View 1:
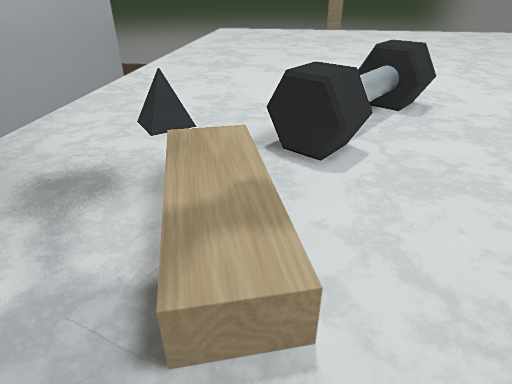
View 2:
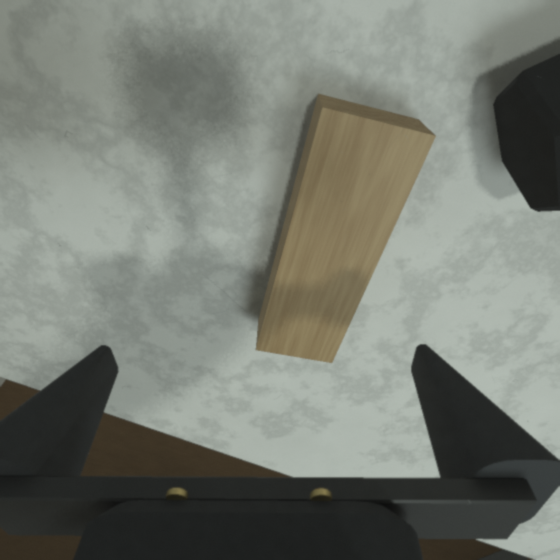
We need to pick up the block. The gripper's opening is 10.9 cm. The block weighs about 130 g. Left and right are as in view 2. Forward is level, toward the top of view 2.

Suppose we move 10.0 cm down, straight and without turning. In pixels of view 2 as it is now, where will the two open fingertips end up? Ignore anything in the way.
[176, 226] and [367, 224]

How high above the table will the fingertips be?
0.4 cm

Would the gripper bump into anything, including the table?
Yes
